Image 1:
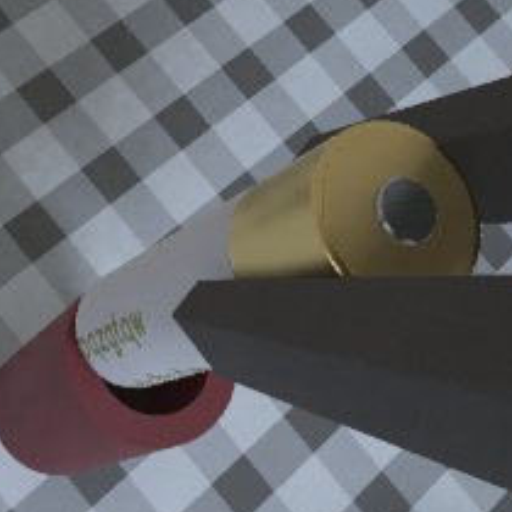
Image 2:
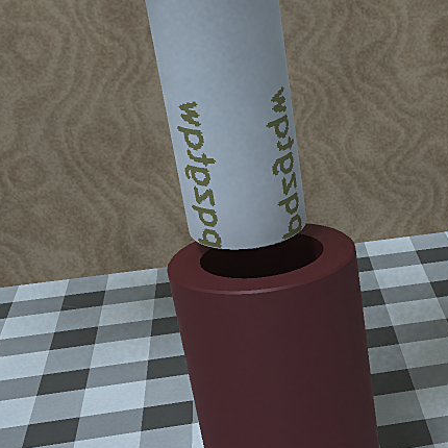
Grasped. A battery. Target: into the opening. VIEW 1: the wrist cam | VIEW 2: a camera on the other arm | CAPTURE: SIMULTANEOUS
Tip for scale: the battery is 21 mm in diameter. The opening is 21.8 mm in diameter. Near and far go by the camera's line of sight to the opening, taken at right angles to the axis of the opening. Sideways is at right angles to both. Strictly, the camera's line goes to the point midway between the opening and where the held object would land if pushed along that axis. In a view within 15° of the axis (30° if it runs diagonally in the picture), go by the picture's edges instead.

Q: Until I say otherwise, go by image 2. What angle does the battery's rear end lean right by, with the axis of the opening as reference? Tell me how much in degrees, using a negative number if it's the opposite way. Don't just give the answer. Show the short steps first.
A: Leading end at (248, 226)
30 mm back along its center line: (222, 60)
If it were straight, that would be at (220, 57)
The difference has a component of 1.6 px right
At about 6.1 px/mm, that's 1.6 / 6.1 = 0.3 mm
Its rear end leans asin(0.3 / 30) = 1° that way, so its leading end points left
Answer: 1

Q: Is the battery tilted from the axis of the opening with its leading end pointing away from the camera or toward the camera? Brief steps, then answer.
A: Leading end at (248, 226)
30 mm back along its center line: (222, 60)
If it were straight, that would be at (220, 57)
The difference has a component of 2.8 px toward the camera
At about 1.23 px/mm, that's 2.8 / 1.23 = 2.3 mm
Its rear end leans asin(2.3 / 30) = 4° that way, so its leading end points away from the camera
Answer: Away

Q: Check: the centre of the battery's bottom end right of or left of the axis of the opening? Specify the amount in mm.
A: 1.5 mm left

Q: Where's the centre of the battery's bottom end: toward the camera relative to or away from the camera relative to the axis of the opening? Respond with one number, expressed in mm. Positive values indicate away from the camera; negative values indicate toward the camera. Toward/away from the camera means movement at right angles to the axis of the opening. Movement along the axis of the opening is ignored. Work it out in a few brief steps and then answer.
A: Image 2: leading end at (248, 226), opening at (262, 254)
Image 1: leading end at (130, 329), opening at (153, 355)
Let g be the gap along the axis, d the offset away from image 2's camera, and s the offset to the right in image 2
s ≈ -1.5 mm
In image 2 it looks 5.3 mm out along the axis: 0.94 g + 0.35 d = 5.3
In image 1 it looks -5.9 mm across the axis (down is positive): -0.98 d - 0.21 s = -5.9
Solving: g = 3.3 mm, d = 6.3 mm
Answer: 6.3
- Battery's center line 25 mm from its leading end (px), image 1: (197, 300)
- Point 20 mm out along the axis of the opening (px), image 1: (200, 330)
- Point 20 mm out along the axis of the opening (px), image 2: (244, 144)
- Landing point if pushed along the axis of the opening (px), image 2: (251, 243)
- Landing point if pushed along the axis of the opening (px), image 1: (124, 333)

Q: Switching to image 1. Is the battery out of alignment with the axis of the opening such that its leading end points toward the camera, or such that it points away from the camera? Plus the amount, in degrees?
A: 1° toward

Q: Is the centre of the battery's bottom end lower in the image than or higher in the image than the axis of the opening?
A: Higher

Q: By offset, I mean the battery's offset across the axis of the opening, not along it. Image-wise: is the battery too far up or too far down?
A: Too far up
